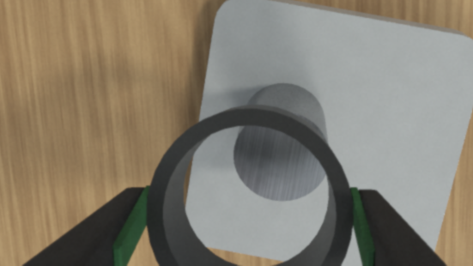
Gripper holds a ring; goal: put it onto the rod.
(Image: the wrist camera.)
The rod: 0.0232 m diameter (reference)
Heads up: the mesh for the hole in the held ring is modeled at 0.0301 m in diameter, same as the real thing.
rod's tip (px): (281, 156)
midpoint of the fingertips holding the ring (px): (251, 197)
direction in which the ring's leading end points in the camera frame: [0.04, 0.09, 1.00]
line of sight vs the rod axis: 24 degrees
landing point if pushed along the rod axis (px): (261, 154)
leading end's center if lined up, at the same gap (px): (278, 195)
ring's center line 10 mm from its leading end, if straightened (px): (251, 217)
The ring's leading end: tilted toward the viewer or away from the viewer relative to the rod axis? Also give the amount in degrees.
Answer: 17 degrees away
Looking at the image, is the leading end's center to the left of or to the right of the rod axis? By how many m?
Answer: 0.0048 m left
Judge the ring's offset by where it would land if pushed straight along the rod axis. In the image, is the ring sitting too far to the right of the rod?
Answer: No
